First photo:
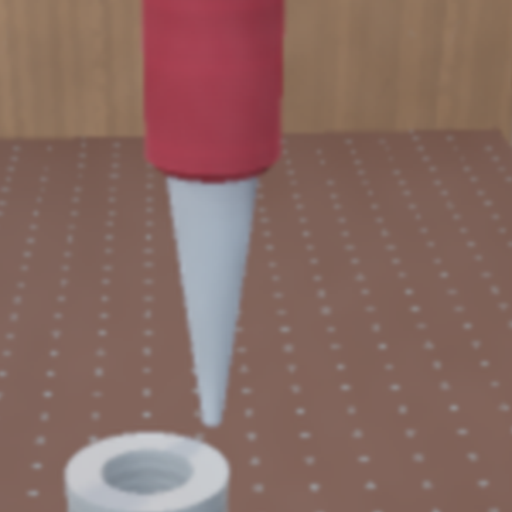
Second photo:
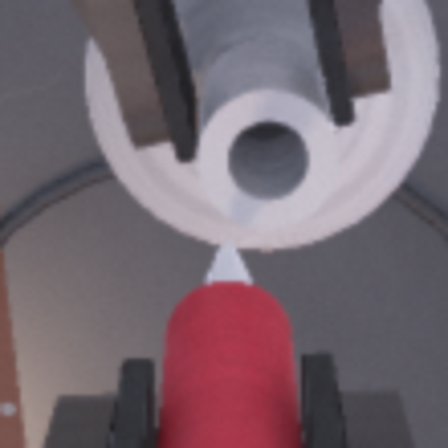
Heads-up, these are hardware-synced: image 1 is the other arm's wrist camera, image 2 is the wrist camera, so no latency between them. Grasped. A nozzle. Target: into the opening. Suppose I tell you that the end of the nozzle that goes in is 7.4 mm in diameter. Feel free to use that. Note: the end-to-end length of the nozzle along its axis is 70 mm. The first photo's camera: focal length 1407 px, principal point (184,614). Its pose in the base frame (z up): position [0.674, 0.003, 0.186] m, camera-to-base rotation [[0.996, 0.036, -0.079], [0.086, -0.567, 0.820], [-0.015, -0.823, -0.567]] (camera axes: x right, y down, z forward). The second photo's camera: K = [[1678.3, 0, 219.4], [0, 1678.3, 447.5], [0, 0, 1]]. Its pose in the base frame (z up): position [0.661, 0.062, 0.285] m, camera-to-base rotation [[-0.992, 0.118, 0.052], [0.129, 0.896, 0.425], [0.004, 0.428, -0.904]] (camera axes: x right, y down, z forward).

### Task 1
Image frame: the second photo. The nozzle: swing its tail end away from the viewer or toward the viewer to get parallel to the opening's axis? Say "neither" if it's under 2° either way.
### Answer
neither

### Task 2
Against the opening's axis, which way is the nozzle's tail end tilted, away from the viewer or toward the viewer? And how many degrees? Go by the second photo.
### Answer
Away, 0.3°
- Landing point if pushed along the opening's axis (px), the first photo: (212,429)
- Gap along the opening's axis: 0.8 mm
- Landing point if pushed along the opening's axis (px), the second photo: (227,246)
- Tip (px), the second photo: (227,249)
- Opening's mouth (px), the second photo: (268,161)
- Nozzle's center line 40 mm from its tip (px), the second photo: (229,423)
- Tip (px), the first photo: (212,421)

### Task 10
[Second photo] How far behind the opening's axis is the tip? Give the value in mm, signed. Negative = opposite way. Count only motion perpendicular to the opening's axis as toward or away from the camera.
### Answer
8.3

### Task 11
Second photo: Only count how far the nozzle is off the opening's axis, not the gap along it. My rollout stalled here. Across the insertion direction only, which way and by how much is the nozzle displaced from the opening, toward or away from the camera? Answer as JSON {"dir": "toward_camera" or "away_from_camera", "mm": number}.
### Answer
{"dir": "away_from_camera", "mm": 8.3}
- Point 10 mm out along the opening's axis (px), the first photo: (144,360)

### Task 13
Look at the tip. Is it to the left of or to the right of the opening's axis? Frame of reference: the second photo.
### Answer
Left

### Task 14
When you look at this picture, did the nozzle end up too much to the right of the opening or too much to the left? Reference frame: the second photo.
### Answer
left
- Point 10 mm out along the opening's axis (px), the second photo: (270,191)
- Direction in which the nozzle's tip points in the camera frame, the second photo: [0.00, -0.43, 0.90]
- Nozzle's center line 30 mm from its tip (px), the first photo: (213,62)
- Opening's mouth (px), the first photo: (147,471)
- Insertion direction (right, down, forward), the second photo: [0.00, -0.43, 0.90]

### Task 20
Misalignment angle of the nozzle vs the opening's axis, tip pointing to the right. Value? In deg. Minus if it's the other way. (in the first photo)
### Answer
0.1
